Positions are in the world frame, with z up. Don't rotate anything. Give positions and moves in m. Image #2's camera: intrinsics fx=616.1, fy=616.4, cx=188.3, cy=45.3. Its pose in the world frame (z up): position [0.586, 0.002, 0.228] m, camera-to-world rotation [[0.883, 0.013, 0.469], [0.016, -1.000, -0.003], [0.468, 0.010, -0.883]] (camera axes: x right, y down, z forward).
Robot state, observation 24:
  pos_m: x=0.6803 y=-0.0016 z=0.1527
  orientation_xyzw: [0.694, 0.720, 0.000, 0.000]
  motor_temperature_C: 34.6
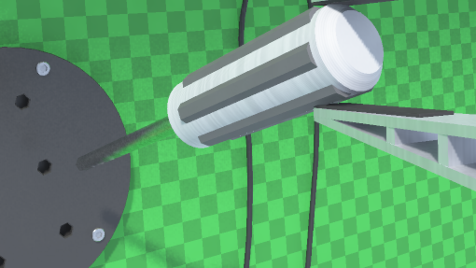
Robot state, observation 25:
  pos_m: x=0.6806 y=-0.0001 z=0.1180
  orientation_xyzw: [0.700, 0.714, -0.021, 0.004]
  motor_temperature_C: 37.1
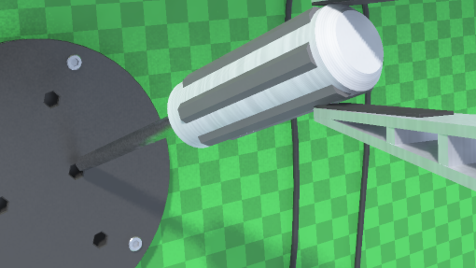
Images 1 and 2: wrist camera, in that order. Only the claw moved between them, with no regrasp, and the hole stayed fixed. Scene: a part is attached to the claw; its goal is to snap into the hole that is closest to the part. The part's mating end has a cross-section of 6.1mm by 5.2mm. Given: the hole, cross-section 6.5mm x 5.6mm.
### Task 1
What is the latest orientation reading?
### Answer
[0.700, 0.714, -0.021, 0.004]
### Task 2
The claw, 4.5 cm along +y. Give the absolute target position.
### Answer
x=0.6806 y=0.0449 z=0.1180
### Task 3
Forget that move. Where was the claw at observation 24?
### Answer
x=0.6803 y=-0.0016 z=0.1527
